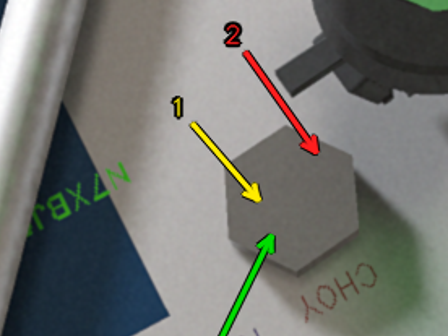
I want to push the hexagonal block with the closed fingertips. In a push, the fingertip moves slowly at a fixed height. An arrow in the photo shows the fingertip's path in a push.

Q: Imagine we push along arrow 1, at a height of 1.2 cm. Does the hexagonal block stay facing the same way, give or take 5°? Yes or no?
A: No
